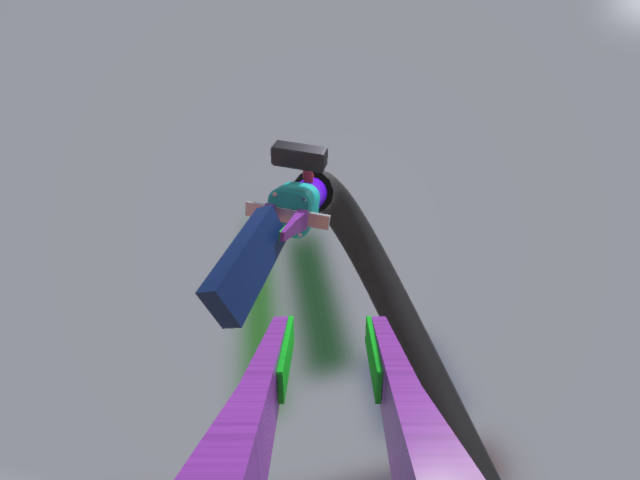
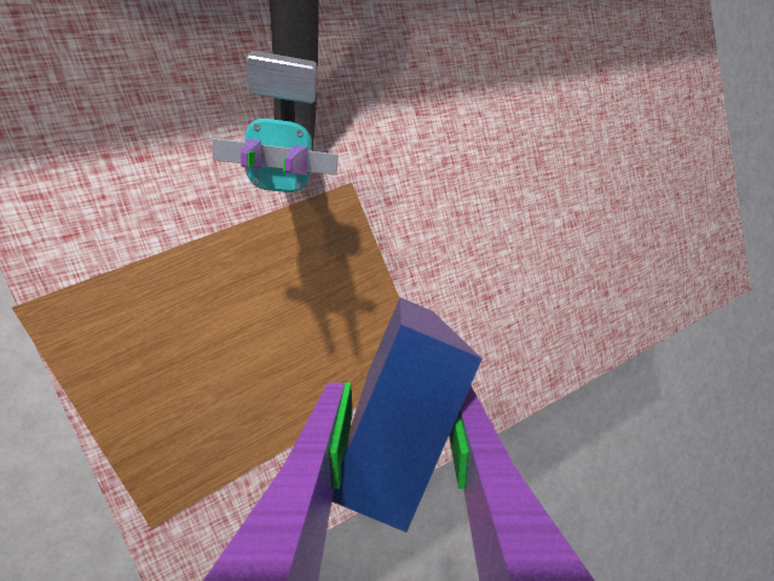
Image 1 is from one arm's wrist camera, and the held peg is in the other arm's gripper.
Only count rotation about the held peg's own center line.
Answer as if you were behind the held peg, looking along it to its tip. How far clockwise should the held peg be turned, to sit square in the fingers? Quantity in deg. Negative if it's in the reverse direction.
-23
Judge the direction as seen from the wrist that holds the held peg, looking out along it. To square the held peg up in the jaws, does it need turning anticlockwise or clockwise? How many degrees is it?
23° anticlockwise
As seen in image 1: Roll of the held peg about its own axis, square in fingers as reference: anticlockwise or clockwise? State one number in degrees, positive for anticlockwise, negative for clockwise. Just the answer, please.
23
